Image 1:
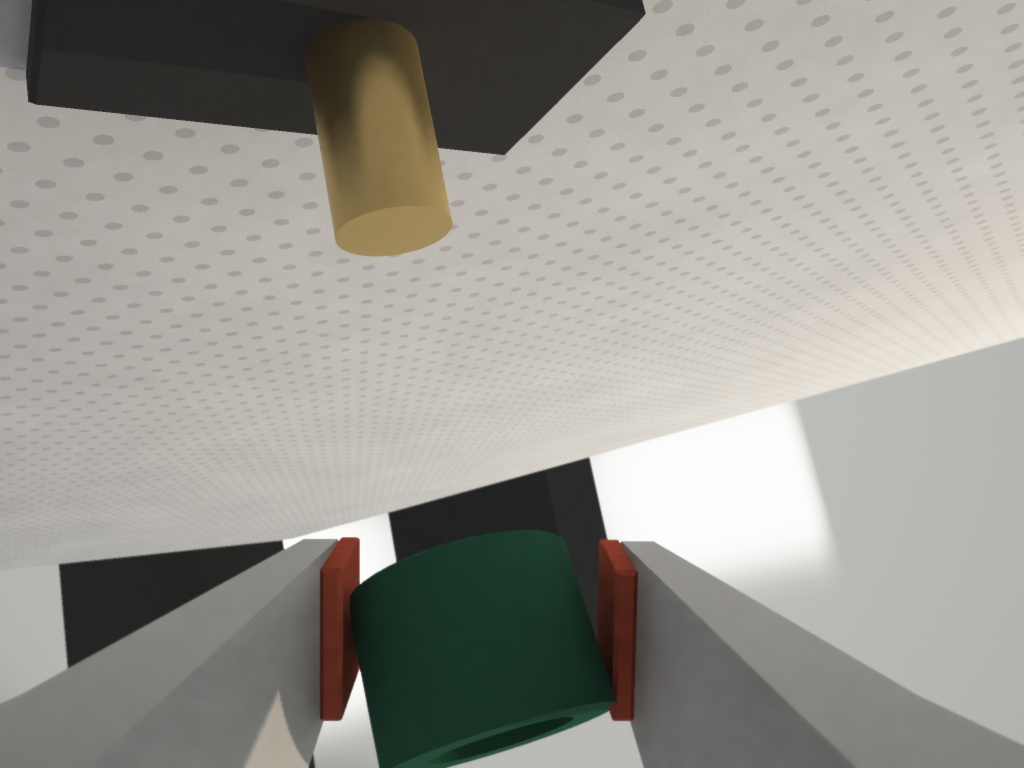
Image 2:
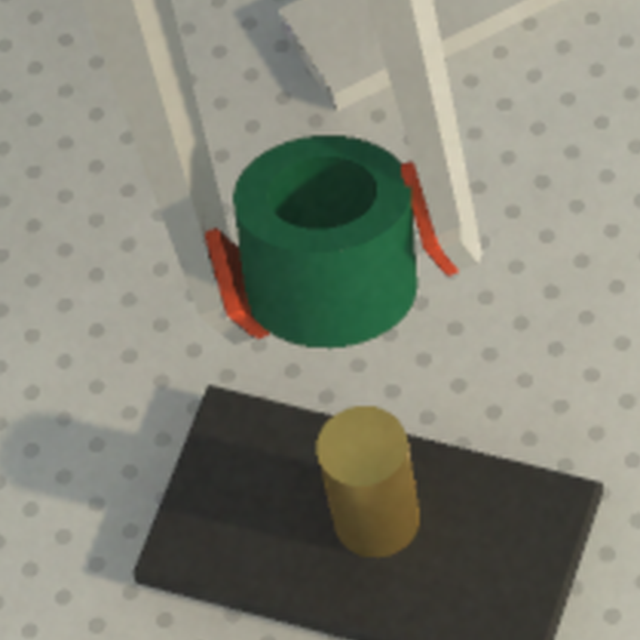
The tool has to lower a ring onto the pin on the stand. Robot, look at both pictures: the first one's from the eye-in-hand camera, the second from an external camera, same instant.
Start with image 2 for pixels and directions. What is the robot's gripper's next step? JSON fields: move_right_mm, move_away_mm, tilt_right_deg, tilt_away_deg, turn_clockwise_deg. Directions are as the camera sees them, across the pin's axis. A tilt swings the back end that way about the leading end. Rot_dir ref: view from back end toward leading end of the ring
{"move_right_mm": -0.2, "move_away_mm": -2.0, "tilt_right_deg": -4, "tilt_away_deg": -15, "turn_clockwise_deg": 0}
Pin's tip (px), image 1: (394, 232)
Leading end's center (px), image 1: (458, 575)
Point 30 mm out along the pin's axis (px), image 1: (434, 449)
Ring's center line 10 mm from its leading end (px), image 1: (479, 657)
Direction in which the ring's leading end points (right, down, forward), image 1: [-0.28, -0.85, 0.45]
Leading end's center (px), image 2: (331, 290)
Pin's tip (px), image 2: (362, 445)
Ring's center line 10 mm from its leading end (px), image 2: (326, 240)
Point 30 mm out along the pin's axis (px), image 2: (343, 354)
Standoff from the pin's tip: 46 mm
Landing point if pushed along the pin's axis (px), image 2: (361, 435)
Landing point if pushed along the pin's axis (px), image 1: (394, 226)
